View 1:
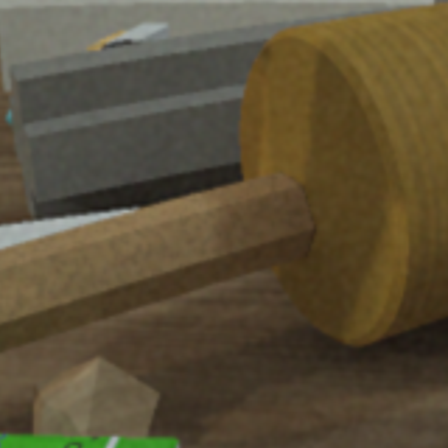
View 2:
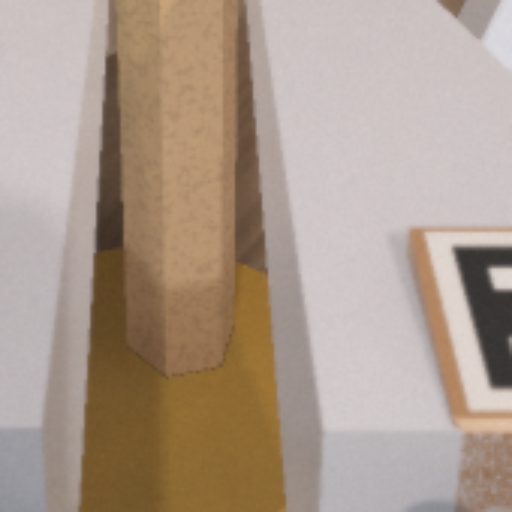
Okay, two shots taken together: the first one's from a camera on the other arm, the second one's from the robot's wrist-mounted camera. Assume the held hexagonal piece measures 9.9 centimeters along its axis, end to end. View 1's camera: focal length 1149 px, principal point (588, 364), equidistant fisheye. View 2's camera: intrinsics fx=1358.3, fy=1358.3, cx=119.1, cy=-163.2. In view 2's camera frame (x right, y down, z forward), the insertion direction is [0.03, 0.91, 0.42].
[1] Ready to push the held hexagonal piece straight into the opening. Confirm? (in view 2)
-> Yes. It's lined up and straight, so slide it straight in.
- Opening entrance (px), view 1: (293, 214)
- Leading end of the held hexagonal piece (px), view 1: (292, 214)
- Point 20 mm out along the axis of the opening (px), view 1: (198, 241)
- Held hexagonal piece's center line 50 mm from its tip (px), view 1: (44, 286)
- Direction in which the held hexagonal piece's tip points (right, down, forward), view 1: [0.74, -0.30, 0.60]
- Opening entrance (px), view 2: (181, 335)
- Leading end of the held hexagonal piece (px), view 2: (180, 335)
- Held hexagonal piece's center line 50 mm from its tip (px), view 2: (178, 62)
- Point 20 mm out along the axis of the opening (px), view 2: (179, 233)
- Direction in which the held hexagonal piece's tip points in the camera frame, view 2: [0.03, 0.91, 0.42]
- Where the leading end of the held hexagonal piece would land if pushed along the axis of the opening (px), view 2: (180, 336)
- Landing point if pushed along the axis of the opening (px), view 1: (293, 214)
